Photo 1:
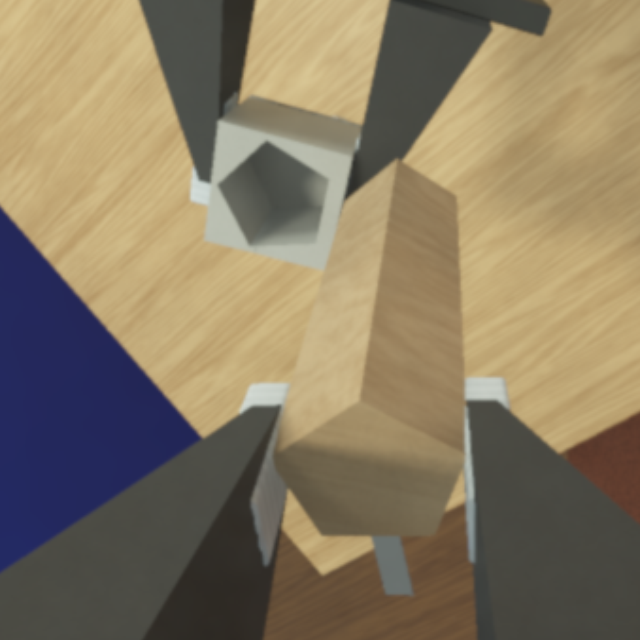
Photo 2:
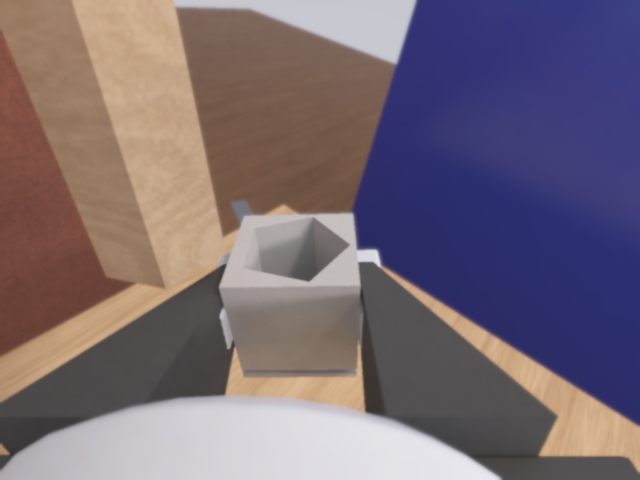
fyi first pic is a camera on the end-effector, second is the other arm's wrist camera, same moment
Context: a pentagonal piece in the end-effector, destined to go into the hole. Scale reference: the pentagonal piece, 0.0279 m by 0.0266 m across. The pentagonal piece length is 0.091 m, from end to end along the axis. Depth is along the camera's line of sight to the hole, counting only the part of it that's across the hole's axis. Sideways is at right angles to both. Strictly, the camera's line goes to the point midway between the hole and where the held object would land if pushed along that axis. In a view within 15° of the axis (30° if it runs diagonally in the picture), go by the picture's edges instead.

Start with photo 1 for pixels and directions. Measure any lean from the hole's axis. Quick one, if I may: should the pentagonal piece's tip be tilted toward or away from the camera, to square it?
Away
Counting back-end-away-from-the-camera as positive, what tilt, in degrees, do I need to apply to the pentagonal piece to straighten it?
-5 degrees
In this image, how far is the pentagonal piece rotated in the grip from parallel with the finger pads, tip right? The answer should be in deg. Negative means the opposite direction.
1
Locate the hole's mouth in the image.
x=275, y=200
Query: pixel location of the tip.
x=401, y=215
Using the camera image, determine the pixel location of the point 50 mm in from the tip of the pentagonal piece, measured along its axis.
x=388, y=323
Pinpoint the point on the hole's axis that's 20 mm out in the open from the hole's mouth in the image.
x=258, y=227
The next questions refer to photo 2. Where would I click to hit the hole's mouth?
x=294, y=245
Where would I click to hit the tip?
x=169, y=255
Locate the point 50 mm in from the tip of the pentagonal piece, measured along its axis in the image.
x=100, y=29
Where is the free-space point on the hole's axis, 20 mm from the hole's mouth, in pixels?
x=287, y=177
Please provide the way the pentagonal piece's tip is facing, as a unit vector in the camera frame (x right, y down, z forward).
[0.04, 0.86, 0.51]
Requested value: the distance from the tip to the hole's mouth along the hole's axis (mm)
1.4 mm
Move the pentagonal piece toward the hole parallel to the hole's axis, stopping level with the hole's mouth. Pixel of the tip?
x=170, y=259
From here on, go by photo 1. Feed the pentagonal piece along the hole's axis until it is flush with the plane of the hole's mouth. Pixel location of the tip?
x=401, y=214
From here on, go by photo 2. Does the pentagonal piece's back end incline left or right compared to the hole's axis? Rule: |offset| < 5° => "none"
none
